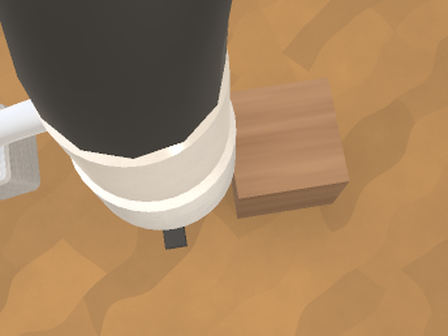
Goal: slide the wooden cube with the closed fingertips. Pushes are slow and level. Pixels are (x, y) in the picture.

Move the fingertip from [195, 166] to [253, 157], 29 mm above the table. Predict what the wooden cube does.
It slides along with almost no turn.
